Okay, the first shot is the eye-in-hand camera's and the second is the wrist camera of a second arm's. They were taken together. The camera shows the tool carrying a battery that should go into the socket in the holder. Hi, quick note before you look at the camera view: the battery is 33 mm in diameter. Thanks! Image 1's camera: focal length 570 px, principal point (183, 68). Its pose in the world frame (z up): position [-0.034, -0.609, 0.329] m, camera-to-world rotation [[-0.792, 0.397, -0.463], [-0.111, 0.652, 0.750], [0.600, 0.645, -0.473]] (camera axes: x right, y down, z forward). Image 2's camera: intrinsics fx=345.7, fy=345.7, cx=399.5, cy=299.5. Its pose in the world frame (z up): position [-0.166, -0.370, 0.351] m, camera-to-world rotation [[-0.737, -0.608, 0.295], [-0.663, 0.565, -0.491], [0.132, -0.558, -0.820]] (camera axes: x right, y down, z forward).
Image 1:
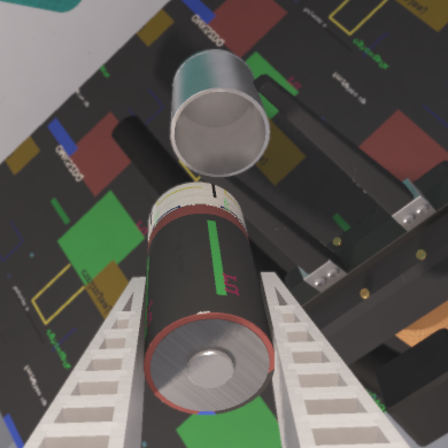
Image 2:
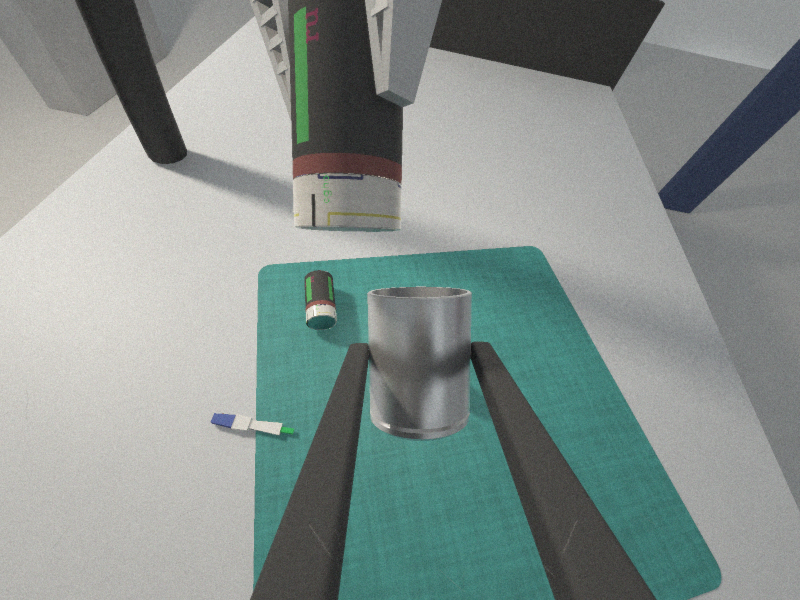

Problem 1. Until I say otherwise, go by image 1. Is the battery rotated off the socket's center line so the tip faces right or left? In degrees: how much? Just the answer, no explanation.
2° left
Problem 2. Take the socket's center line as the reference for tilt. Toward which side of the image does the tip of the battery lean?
Left
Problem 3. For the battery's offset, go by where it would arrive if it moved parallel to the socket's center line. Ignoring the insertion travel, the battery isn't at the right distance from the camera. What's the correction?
Bring it closer to the camera.
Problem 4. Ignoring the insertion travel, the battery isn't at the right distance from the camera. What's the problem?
It's too far from the camera.
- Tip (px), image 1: (196, 223)
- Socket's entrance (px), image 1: (220, 134)
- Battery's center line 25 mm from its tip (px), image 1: (200, 270)
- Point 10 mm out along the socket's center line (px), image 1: (221, 146)
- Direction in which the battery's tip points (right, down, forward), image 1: [-0.04, -0.33, 0.94]
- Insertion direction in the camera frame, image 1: [0.00, -0.33, 0.94]
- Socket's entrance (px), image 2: (419, 291)
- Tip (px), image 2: (348, 229)
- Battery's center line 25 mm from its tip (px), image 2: (348, 146)
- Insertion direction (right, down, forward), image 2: [0.01, 0.99, 0.13]
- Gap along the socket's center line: 21 mm
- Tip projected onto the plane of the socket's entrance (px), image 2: (350, 295)
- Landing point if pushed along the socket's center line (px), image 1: (195, 190)
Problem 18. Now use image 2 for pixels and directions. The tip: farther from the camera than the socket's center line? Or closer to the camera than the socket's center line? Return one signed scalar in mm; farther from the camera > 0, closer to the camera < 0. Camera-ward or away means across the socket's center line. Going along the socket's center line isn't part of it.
-11
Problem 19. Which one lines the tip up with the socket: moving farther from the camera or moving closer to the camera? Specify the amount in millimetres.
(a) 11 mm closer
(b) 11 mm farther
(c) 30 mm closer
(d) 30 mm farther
b
